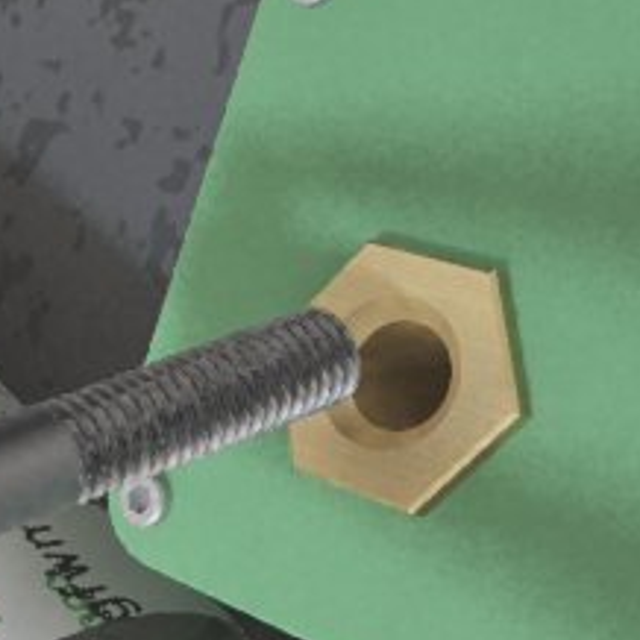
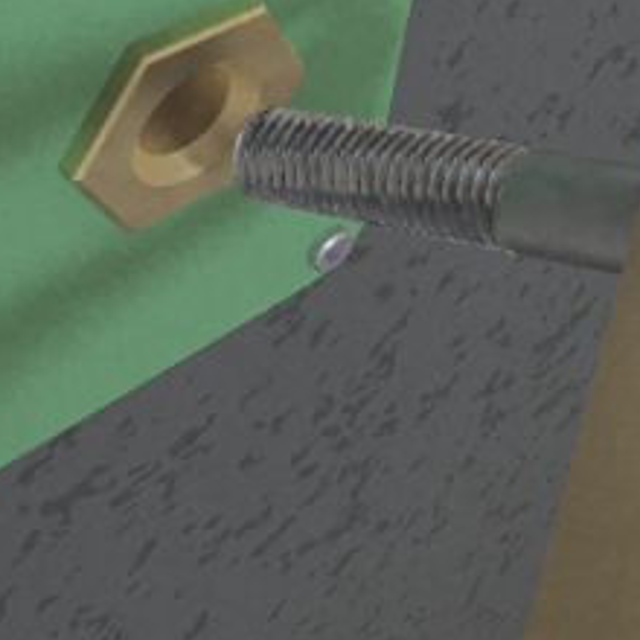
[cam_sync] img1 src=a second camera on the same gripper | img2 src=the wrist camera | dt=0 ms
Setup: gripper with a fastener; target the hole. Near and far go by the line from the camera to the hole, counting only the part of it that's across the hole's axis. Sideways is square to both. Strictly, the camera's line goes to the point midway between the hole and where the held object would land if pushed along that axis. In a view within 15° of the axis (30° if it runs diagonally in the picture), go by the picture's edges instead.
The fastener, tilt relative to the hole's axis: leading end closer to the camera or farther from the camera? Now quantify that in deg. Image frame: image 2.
farther, 19 degrees
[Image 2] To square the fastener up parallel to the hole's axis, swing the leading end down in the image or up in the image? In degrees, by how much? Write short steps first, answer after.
Leading end at [265, 152]
30 mm back along its center line: [574, 210]
If it were straight, that would be at [533, 392]
The difference has a component of 158.2 px up in the image
At about 13.99 px/mm, that's 158.2 / 13.99 = 11.3 mm
Its tail end leans asin(11.3 / 30) = 22° that way, so its leading end points down in the image
=> up, 22 degrees
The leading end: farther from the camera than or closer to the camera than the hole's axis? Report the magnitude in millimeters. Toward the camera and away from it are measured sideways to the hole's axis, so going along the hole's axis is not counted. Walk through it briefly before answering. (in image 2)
Image 2: leading end at [265, 152], hole at [198, 123]
Image 1: leading end at [325, 354], hole at [387, 372]
Let g be the gap along the axis, d the offset away from image 2's camera, and s the offset downward in image 2
s ≈ -1.8 mm
In image 2 it looks 5.3 mm out along the axis: 0.85 g + 0.53 d = 5.3
In image 1 it looks -0.1 mm across the axis (down is positive): -0.85 d - 0.53 s = -0.1
Solving: g = 5.5 mm, d = 1.2 mm
=> farther, 1.2 mm
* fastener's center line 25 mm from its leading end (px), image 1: [61, 452]
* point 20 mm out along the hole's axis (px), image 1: [234, 332]
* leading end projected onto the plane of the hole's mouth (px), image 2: [221, 113]
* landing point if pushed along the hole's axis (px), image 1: [363, 364]
